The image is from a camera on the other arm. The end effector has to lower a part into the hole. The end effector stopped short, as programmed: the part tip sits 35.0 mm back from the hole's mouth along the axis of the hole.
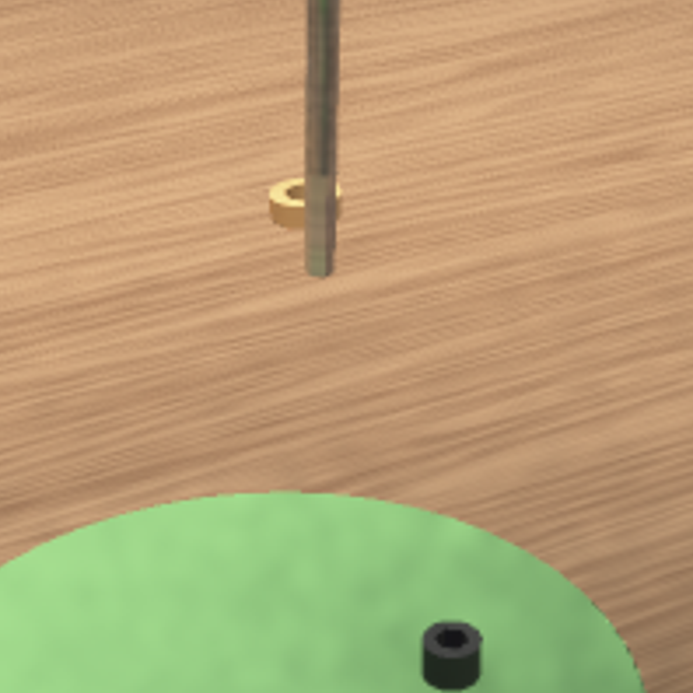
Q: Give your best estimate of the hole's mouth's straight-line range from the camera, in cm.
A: 16.5 cm
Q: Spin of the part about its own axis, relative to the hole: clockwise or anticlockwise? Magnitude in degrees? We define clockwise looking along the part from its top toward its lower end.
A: Hard to tell from this view: probably between 15° clockwise and 31° anticlockwise. I'd look again from closer, or from another side.
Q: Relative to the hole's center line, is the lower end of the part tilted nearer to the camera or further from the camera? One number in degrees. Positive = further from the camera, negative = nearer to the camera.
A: -2
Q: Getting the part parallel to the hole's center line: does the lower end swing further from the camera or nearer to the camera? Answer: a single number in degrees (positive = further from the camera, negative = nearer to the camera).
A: 2
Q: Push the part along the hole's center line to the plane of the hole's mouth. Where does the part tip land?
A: (330, 561)
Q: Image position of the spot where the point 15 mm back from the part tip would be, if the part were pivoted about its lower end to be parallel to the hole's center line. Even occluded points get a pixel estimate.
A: (313, 117)
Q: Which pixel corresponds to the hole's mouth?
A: (452, 638)
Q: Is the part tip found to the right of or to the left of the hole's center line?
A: left
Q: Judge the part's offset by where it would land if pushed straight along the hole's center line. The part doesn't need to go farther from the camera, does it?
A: No, it doesn't.
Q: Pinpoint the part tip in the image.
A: (319, 272)
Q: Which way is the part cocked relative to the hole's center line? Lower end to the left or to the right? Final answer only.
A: left
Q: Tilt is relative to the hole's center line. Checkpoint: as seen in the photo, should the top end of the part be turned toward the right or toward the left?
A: left
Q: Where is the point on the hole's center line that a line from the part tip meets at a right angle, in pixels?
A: (462, 341)
